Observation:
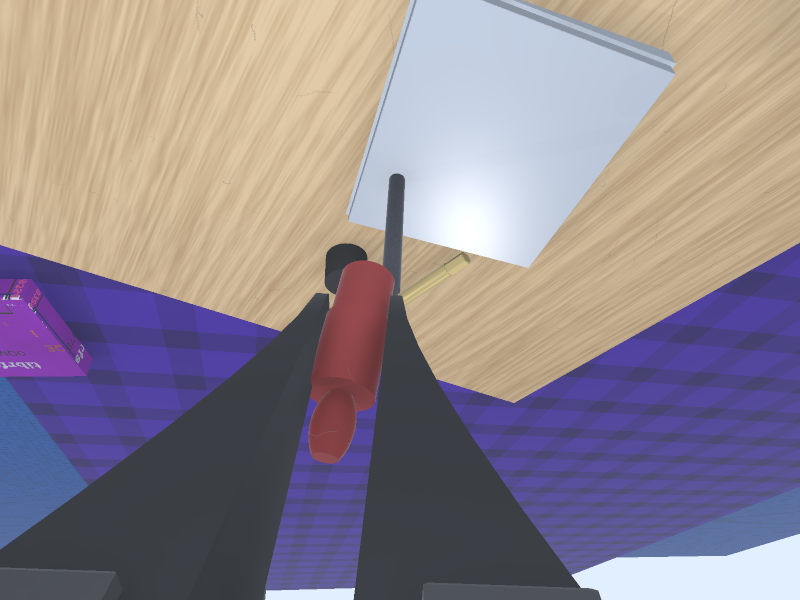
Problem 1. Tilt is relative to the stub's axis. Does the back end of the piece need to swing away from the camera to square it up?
No

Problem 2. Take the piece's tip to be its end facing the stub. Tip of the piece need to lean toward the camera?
No

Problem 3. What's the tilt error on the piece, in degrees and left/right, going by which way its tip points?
6° right

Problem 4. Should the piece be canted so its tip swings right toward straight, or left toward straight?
Left

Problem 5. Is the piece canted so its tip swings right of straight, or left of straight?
Right

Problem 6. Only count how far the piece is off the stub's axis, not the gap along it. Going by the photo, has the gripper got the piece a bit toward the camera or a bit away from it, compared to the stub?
A bit toward the camera, 9 mm.

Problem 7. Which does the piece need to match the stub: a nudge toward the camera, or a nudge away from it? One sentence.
It needs a nudge away from the camera.

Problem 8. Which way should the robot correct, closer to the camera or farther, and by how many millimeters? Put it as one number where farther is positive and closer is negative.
+9 mm

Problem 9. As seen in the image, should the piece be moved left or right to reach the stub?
Right

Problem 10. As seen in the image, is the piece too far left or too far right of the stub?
Too far left

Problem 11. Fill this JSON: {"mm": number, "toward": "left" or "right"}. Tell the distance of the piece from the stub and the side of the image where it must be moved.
{"mm": 6, "toward": "right"}
